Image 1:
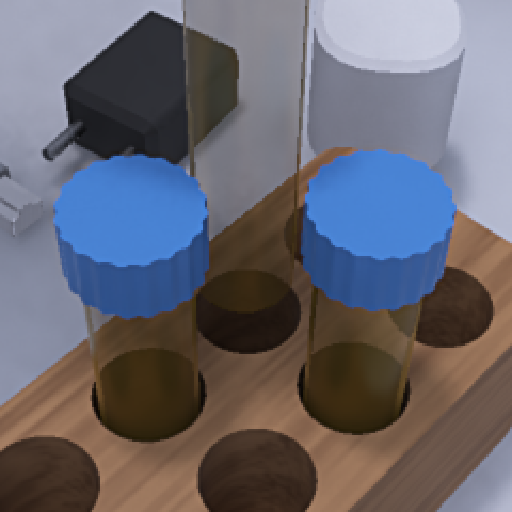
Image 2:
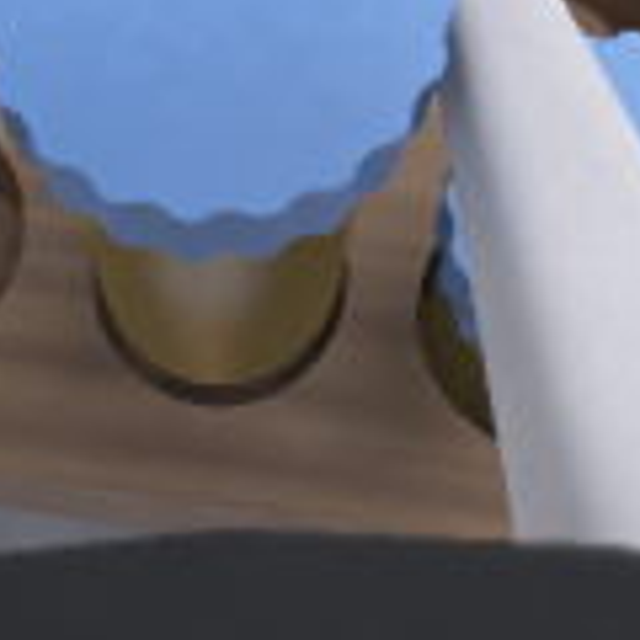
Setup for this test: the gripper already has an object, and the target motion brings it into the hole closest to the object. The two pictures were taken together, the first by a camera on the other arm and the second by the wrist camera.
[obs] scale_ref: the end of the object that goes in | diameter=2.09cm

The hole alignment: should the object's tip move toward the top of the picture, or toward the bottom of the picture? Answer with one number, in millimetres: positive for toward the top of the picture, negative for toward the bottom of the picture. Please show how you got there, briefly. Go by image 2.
Bottom at (220, 262), hole at (219, 271)
Gap along the axis ≈ 11.0 mm
Pushed straight in, it lands at (221, 280)
Its miss has a component of 9.3 px toward the bottom of the picture
Scale that way ≈ 11.17 px/mm
Offset = 9.3 / 11.17 = 0.8 mm
Answer: 0.8
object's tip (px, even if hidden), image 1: (243, 276)
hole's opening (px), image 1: (247, 310)
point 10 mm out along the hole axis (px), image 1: (247, 281)
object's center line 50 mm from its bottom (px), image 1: (245, 94)
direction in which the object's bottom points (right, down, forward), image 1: [-0.03, 0.58, 0.81]
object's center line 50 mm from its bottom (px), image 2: (217, 151)
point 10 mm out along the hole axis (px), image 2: (218, 254)
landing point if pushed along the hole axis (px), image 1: (243, 309)
